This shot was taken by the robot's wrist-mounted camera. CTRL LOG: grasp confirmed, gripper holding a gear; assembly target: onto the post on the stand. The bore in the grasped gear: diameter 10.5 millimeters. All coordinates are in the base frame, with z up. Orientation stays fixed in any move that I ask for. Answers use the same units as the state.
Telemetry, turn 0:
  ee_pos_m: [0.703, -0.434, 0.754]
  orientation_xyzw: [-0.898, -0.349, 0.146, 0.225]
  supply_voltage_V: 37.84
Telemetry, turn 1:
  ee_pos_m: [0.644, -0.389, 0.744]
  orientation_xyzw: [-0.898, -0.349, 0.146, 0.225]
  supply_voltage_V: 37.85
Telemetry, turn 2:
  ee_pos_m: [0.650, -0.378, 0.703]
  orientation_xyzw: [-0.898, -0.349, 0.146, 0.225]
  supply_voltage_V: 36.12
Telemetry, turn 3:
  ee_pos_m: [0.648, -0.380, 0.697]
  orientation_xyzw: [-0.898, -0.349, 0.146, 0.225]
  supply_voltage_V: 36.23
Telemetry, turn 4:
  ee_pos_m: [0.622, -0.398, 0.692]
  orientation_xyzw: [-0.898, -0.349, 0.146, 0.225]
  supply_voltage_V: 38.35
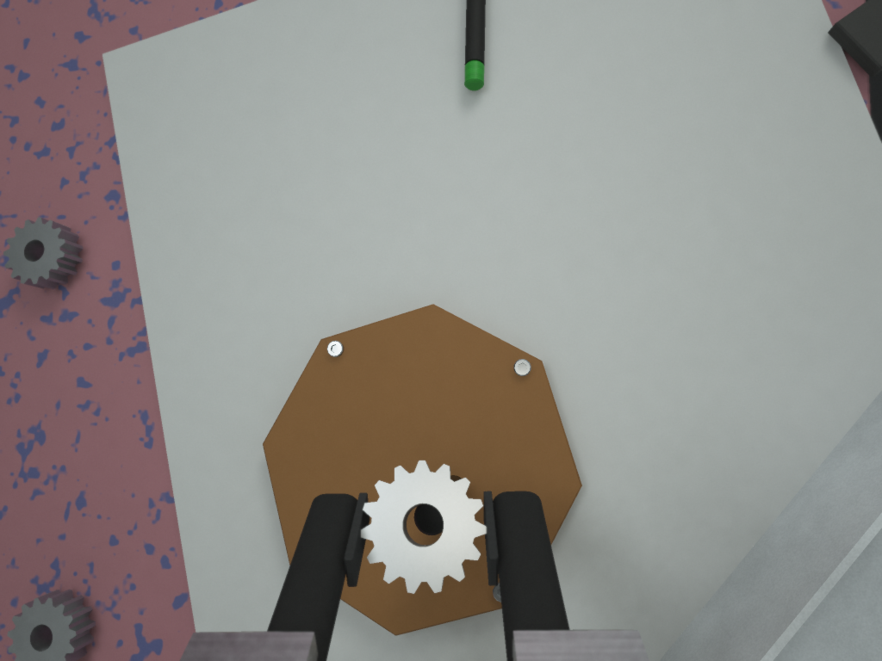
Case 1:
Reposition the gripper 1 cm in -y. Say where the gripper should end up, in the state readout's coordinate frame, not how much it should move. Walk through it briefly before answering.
Now at [0.622, -0.398, 0.692]
Move by [0.000, -0.010, 0.000]
x: 0.622 + 0.000 = 0.622
y: -0.398 - 0.010 = -0.408
z: 0.692 + 0.000 = 0.692
Final answer: [0.622, -0.408, 0.692]
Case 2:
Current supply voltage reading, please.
38.35 V
